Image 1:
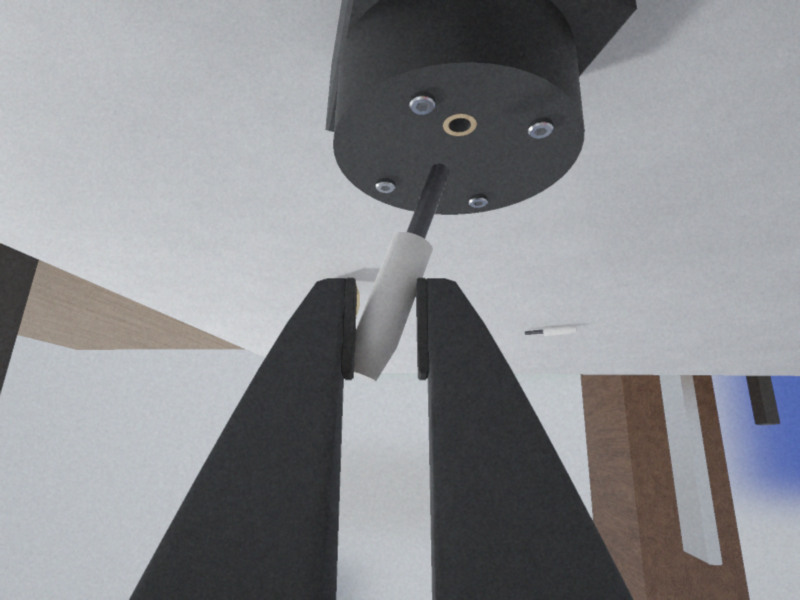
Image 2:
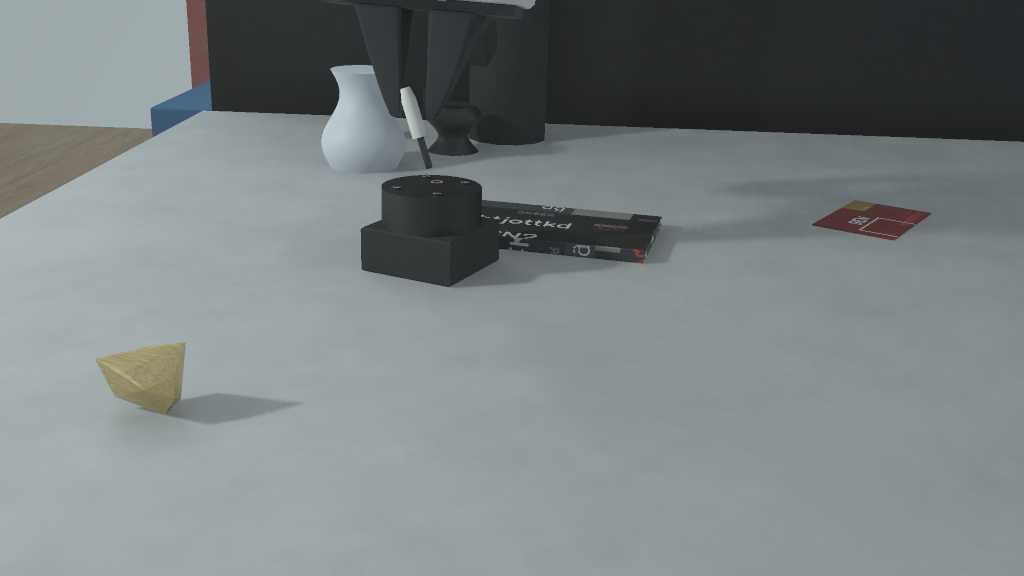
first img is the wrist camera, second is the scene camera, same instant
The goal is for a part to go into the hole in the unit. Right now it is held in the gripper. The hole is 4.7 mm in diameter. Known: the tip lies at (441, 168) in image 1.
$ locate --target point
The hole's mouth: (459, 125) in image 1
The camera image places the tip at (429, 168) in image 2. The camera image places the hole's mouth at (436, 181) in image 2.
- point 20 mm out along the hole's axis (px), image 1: (460, 212)
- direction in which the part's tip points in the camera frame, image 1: [0.34, -0.90, 0.29]
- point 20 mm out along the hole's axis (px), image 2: (437, 146)
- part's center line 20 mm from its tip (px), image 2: (418, 133)
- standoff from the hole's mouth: 8 mm
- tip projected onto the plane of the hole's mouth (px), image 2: (429, 182)
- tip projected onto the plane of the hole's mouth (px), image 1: (441, 134)

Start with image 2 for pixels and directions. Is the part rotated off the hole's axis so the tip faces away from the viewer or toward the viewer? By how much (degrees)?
5° toward

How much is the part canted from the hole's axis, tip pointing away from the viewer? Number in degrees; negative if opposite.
-5

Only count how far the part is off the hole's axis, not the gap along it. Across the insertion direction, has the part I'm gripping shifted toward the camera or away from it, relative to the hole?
It has shifted toward the camera.

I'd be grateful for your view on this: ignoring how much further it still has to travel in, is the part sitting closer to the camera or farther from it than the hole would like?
closer

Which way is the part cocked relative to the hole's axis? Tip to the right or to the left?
right

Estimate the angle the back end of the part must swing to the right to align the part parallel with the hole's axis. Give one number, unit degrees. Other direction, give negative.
17

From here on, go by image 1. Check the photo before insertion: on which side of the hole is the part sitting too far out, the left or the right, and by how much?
The left, 4 mm

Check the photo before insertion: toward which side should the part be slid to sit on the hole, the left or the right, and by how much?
The right, 4 mm
